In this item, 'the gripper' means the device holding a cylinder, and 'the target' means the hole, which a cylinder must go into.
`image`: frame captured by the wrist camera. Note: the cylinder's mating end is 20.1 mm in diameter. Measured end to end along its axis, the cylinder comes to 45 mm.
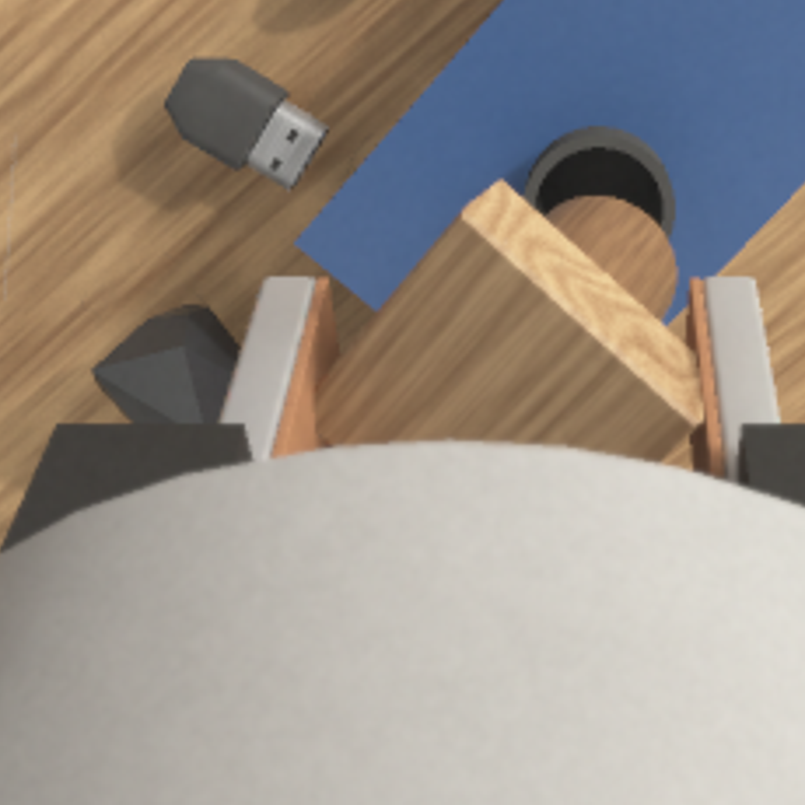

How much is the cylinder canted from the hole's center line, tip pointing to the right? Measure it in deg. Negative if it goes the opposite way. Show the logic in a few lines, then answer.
Tip at (600, 270)
30 mm back along its center line: (532, 358)
If it were straight, that would be at (605, 352)
The difference has a component of 72.6 px to the left
At about 9.49 px/mm, that's 72.6 / 9.49 = 7.7 mm
Its back end leans asin(7.7 / 30) = 15° that way, so its tip points to the right
Answer: +15

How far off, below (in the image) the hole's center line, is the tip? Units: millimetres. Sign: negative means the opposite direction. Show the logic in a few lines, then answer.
Tip at (600, 270), hole at (599, 210)
Gap along the axis ≈ 36.6 mm
Pushed straight in, it lands at (596, 204)
Its miss has a component of 5.9 px toward the top of the picture
Scale that way ≈ 6.17 px/mm
Offset = 5.9 / 6.17 = 1.0 mm
Answer: -1.0

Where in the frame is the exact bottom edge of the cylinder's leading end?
(600, 343)

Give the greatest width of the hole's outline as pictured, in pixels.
129

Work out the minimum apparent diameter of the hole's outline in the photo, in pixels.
124

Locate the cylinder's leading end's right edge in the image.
(676, 277)

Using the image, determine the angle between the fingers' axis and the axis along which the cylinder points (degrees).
26

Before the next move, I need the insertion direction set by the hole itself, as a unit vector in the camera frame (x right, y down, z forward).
[0.00, -0.26, 0.97]

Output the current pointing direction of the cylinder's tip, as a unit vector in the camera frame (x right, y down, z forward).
[0.26, -0.28, 0.93]

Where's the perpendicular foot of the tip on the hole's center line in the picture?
(603, 278)
